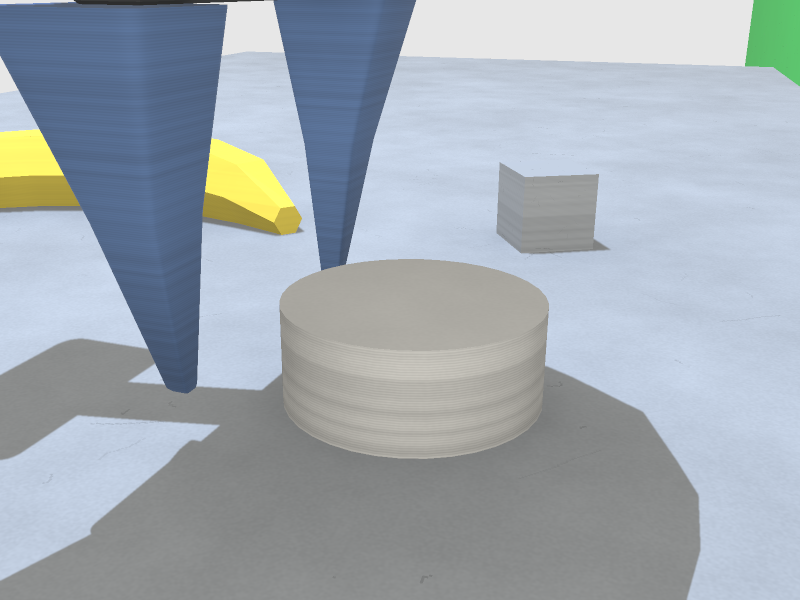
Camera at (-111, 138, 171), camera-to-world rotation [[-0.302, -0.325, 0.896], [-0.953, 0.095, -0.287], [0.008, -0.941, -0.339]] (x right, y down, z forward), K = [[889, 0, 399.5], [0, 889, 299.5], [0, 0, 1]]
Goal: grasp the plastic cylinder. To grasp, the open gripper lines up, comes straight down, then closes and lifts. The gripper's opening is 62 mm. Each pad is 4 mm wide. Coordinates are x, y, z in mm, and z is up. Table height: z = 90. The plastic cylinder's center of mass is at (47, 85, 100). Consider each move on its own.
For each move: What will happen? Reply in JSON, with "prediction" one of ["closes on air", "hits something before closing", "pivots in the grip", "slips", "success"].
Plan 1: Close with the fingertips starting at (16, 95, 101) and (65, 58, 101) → {"prediction": "success"}
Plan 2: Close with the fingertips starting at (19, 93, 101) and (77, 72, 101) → {"prediction": "success"}
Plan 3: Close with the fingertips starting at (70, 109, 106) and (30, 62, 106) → {"prediction": "success"}
